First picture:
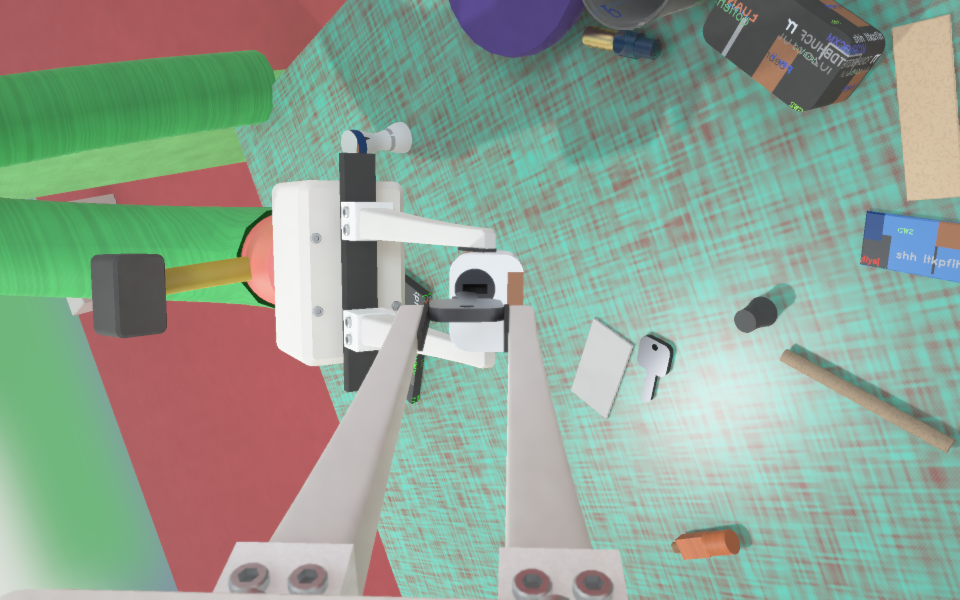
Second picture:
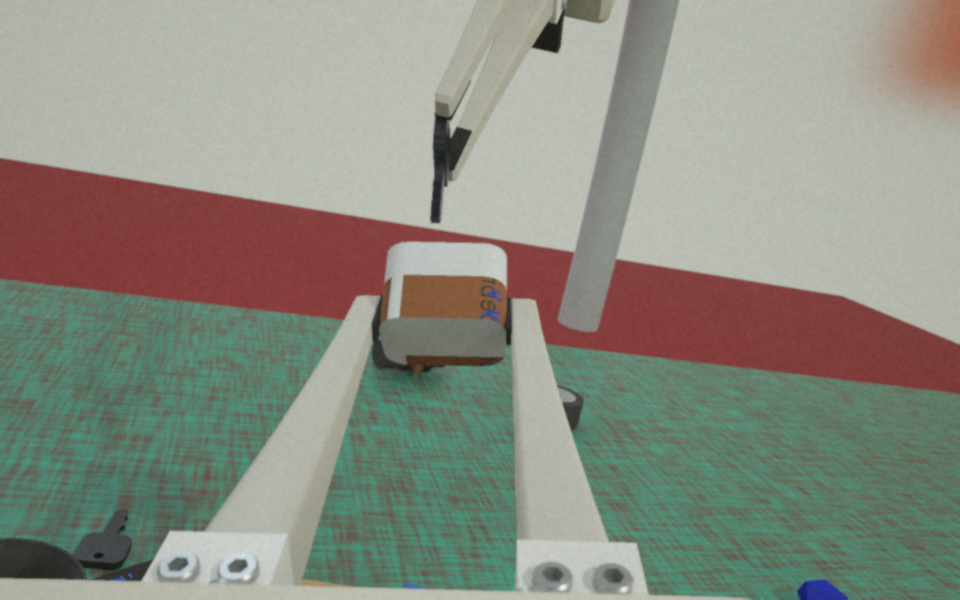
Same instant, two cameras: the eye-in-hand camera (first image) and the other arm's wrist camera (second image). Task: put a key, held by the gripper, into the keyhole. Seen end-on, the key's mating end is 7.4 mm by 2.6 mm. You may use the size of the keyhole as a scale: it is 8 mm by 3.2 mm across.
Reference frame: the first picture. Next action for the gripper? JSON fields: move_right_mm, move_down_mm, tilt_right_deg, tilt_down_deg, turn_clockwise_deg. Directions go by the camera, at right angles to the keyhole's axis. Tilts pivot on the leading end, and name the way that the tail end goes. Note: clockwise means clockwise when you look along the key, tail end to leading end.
{"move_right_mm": 3.3, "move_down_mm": -0.9, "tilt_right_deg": -4, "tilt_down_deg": -1, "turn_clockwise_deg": 0}
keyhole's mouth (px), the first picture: (474, 289)
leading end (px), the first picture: (463, 295)
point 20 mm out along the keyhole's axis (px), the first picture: (473, 296)
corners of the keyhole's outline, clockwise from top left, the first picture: (462, 283), (487, 284), (487, 294), (462, 293)
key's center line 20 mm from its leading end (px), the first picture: (465, 304)
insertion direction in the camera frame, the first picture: [0.02, -0.12, 0.99]
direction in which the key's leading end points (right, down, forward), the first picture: [-0.05, -0.13, 0.99]
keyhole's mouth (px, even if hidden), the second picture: (429, 261)
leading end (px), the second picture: (435, 220)
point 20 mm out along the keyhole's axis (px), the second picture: (434, 204)
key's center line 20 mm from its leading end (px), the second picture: (439, 170)
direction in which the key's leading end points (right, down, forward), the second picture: [-0.03, 0.79, -0.61]
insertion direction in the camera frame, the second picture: [-0.03, 0.83, -0.55]
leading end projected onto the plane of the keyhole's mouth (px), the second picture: (432, 253)
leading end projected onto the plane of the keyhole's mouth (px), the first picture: (464, 291)
